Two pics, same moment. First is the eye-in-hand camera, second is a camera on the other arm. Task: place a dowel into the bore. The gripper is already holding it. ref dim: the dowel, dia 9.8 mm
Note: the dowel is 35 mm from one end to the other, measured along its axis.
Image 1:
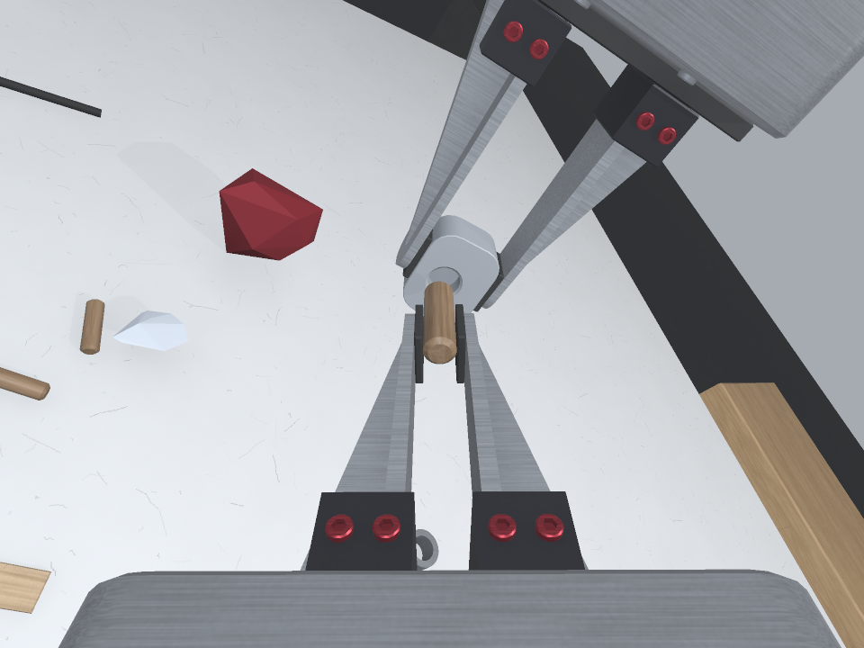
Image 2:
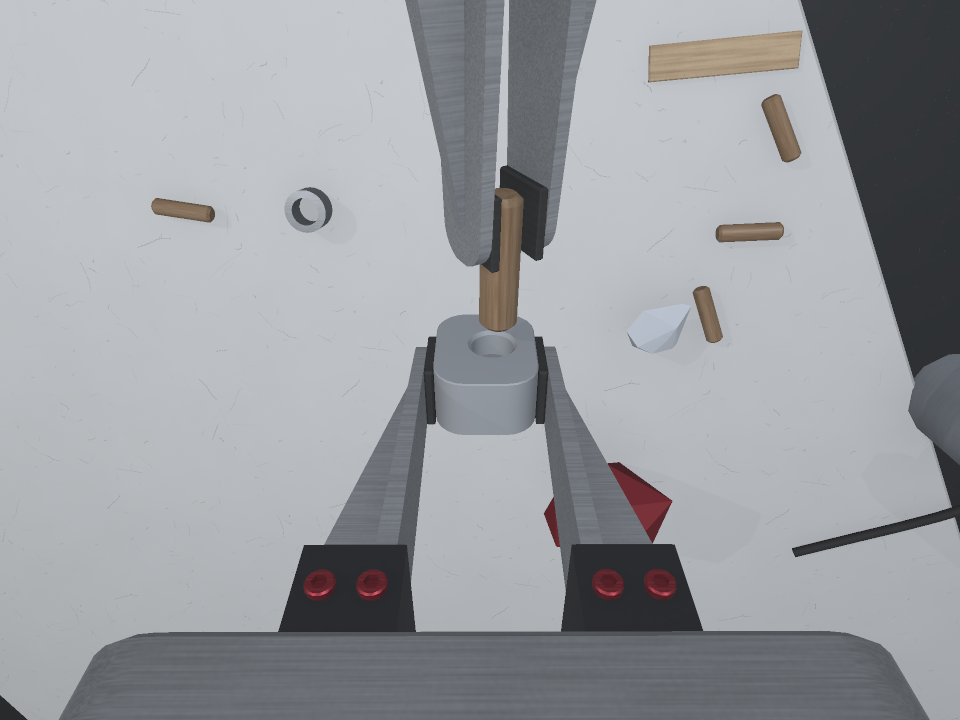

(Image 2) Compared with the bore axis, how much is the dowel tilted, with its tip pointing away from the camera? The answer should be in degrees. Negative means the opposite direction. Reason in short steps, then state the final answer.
Tip at (497, 324)
30 mm back along its center line: (501, 214)
If it were straight, that would be at (499, 213)
The difference has a component of 1.4 px closer to the camera
At about 1.65 px/mm, that's 1.4 / 1.65 = 0.8 mm
Its rear end leans asin(0.8 / 30) = 2° that way, so its tip points farther from the camera
Answer: 2

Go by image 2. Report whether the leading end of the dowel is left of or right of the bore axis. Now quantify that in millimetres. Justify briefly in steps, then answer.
Tip at (497, 324), bore at (492, 343)
Gap along the axis ≈ 4.9 mm
Pushed straight in, it lands at (497, 340)
Its miss has a component of 5.1 px right
Scale that way ≈ 3.82 px/mm
Offset = 5.1 / 3.82 = 1.3 mm
Answer: 1.3 mm right

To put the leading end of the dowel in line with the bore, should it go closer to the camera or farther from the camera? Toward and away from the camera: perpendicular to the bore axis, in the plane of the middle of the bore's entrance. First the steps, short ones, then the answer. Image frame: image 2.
Image 2: tip at (497, 324), bore at (492, 343)
Image 1: tip at (438, 291), bore at (444, 283)
Let g be the gap along the axis, d the offset away from image 2's camera, and s the offset to the right in image 2
s ≈ 1.3 mm
In image 2 it looks 4.9 mm out along the axis: 0.83 g + 0.55 d = 4.9
In image 1 it looks -1.9 mm across the axis (right is positive): -0.55 d - 0.83 s = -1.9
Solving: g = 4.9 mm, d = 1.5 mm
Answer: Closer
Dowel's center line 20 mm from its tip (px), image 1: (439, 324)
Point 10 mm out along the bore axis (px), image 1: (444, 298)
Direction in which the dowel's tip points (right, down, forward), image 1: [0.00, -0.55, 0.83]
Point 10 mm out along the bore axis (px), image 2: (492, 310)
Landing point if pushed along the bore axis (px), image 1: (438, 284)

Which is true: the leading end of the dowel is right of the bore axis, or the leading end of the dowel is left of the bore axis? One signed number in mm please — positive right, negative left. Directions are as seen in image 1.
-1.9

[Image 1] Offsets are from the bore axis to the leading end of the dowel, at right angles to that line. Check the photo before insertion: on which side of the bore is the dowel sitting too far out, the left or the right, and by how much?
The left, 1.9 mm
